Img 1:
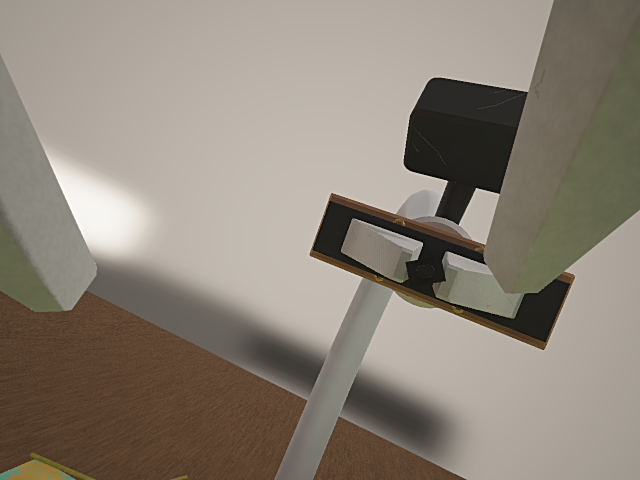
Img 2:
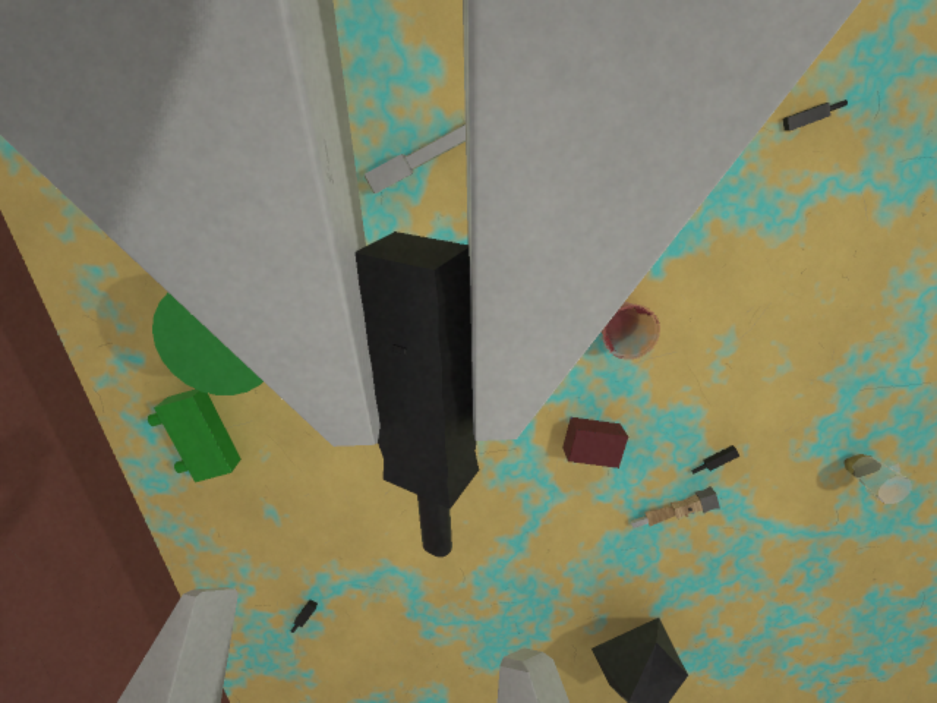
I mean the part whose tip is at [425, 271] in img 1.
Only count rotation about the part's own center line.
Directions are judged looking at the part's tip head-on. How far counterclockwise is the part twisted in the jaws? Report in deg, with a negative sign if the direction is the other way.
31.3
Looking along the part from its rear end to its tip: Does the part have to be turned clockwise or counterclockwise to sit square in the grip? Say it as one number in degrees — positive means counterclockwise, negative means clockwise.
31.3
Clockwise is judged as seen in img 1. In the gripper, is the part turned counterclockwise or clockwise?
Counterclockwise
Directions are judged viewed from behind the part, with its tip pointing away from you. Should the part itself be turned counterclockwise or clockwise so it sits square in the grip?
Counterclockwise
